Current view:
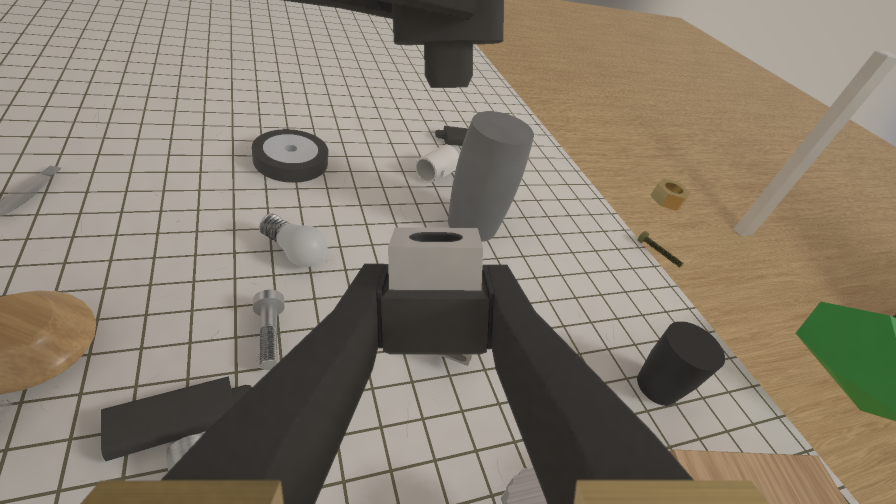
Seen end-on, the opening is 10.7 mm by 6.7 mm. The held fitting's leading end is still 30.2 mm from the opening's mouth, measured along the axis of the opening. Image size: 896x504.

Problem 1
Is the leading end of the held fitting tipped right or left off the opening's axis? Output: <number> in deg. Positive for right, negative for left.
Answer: 2
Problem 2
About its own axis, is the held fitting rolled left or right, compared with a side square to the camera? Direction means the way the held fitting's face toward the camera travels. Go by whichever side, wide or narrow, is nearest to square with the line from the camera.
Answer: right
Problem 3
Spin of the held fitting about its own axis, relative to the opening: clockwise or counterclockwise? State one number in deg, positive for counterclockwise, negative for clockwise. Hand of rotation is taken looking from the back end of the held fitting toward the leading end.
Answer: 3
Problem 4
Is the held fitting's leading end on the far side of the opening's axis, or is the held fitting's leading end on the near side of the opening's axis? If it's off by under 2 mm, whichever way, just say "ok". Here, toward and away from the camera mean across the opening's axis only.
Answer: ok
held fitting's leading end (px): (449, 87)
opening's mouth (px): (435, 236)
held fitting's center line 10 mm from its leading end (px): (448, 31)
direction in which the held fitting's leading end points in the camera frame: [0.02, 0.95, 0.32]
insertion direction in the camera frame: [-0.01, 0.95, 0.32]
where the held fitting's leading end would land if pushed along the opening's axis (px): (447, 236)
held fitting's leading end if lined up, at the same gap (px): (436, 87)
